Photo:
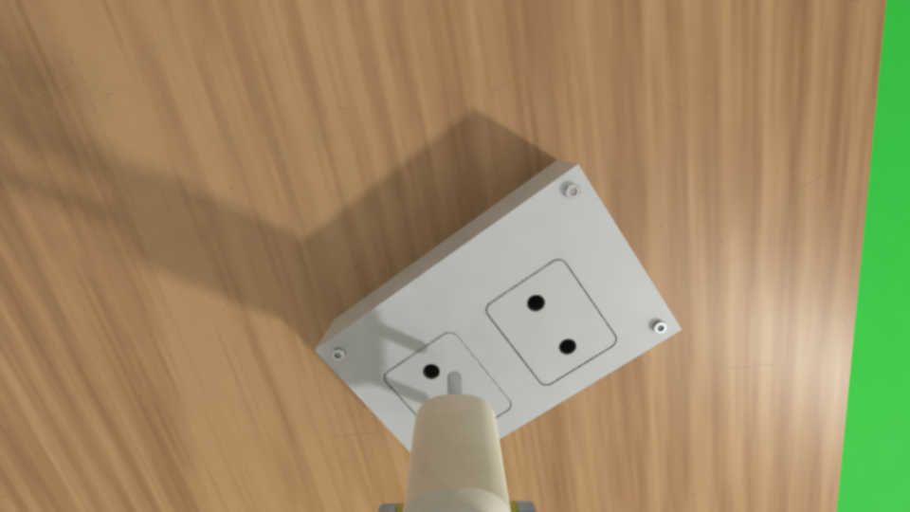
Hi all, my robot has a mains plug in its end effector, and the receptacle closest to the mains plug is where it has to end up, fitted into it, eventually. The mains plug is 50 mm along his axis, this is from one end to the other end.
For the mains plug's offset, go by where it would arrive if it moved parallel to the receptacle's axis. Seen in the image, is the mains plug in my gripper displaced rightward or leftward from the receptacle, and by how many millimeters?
Rightward, 2.1 mm
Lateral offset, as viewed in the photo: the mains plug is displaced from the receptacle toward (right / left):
Right
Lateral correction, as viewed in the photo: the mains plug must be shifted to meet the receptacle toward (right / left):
Left
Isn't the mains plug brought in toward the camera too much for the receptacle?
Yes
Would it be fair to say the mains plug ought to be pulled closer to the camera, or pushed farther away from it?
pushed
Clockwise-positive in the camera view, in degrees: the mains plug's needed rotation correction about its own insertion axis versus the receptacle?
-35°
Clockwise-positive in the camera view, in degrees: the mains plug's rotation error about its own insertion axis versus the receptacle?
35°
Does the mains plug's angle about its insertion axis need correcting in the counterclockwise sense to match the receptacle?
Yes.
